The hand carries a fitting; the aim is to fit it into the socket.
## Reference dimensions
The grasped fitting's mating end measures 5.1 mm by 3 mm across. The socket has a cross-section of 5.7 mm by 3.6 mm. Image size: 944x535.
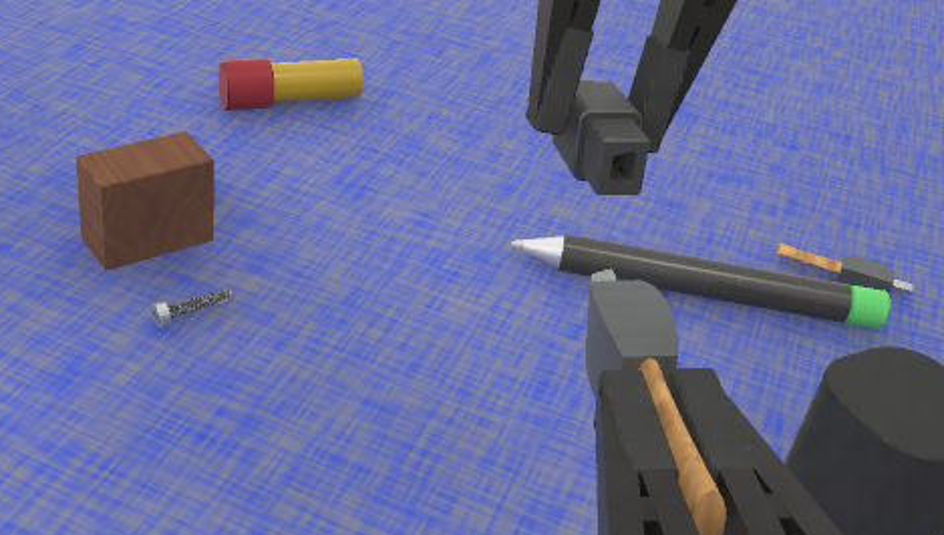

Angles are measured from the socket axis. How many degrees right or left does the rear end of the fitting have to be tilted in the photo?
4° right.
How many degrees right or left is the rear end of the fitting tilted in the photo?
4° left.
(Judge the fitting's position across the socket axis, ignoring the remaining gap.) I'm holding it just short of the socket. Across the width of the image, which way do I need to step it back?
To the right.
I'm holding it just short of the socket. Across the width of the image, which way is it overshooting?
To the left.
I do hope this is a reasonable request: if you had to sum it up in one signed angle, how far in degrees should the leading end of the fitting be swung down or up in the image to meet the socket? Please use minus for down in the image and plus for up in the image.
+2°
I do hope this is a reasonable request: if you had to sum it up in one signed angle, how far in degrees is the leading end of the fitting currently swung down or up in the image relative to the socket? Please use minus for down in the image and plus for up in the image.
-2°
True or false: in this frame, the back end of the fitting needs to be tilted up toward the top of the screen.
False
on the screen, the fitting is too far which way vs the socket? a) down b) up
a
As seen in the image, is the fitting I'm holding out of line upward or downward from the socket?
downward
